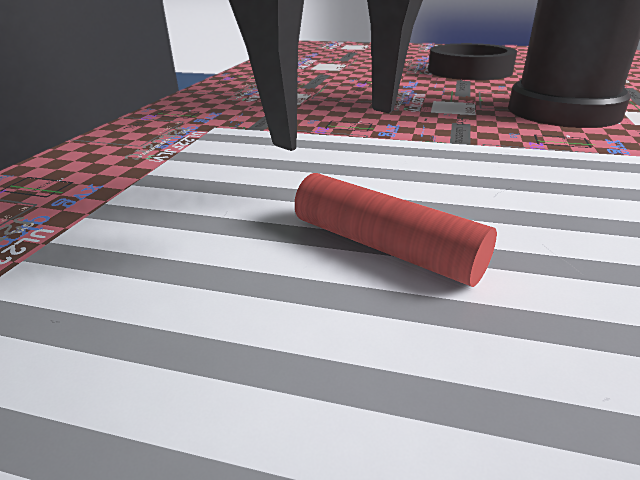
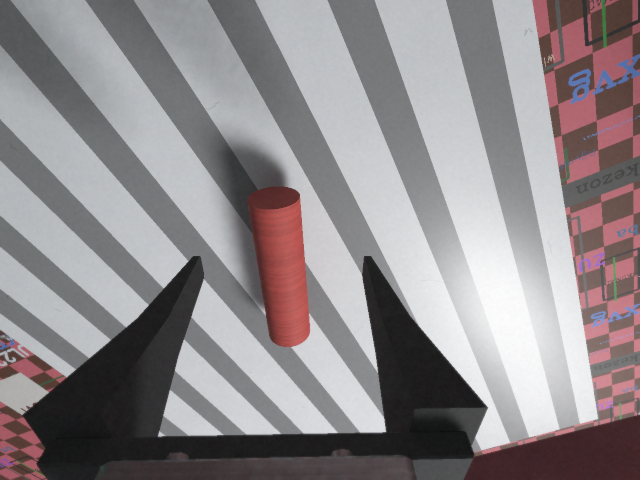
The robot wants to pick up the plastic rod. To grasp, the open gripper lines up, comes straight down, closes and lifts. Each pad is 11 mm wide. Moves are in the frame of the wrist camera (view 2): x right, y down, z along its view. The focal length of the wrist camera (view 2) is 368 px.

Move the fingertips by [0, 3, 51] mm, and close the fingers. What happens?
It's held firmly, and lifts cleanly.
